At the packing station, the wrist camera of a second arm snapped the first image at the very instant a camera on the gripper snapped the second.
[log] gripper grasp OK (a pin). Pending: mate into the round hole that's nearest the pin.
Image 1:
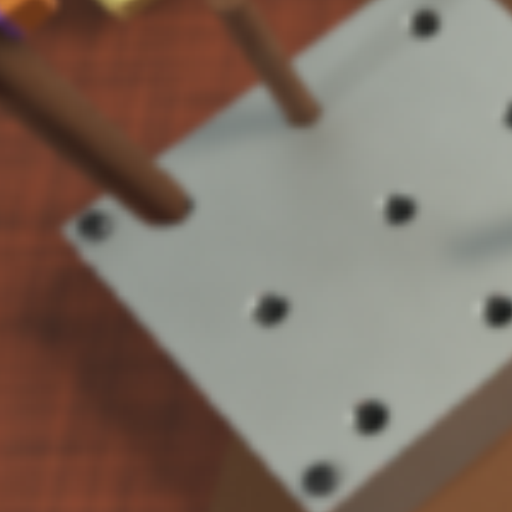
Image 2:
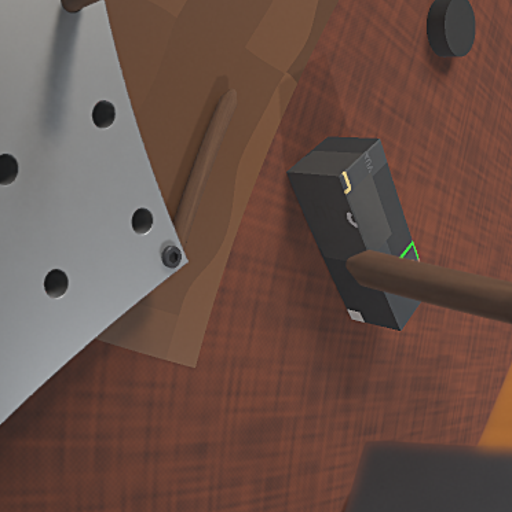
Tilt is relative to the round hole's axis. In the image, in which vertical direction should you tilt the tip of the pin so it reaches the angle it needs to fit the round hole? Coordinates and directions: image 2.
Down
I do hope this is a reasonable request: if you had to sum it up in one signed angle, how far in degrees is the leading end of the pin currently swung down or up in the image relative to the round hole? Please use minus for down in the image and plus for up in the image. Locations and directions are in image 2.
+3.1°
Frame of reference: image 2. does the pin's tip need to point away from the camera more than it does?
yes
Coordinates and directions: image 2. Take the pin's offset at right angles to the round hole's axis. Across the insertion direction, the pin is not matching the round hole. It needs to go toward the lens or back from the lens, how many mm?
Toward the lens, 1 mm.
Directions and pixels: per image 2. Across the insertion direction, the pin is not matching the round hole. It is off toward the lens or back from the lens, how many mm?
Back from the lens, 1 mm.
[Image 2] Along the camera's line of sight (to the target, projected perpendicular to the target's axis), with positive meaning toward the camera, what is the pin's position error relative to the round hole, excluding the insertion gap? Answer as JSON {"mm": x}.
{"mm": -1}
